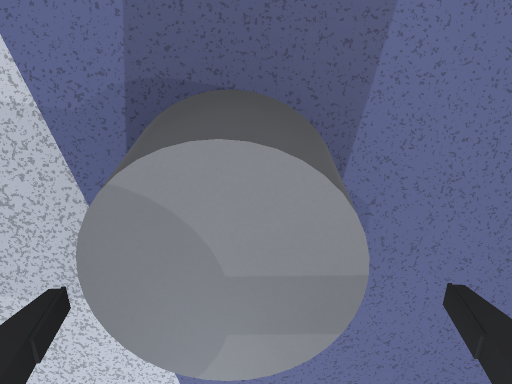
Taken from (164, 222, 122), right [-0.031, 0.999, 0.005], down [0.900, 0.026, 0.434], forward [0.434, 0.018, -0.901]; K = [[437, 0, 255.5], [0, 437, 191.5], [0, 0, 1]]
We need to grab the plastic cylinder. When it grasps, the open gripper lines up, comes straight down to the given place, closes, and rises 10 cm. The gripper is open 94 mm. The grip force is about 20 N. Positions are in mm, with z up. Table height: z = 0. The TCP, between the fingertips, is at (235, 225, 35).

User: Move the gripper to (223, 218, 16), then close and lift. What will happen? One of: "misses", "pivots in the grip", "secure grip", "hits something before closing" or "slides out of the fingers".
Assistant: secure grip

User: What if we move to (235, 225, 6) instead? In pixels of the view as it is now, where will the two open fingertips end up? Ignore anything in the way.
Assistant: (104, 236) and (407, 233)
